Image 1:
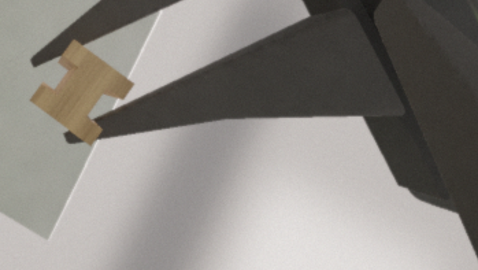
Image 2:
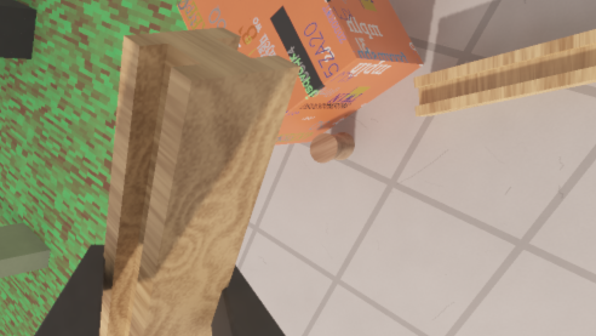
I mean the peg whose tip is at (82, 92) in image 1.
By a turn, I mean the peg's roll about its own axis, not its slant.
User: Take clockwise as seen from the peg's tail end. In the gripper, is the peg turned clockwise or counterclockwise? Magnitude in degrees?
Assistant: clockwise, 29 degrees
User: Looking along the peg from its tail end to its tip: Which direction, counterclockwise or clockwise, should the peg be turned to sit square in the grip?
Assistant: counterclockwise
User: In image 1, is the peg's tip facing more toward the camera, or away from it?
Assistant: toward
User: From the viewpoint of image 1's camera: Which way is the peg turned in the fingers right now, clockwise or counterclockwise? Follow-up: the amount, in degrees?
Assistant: counterclockwise, 29 degrees
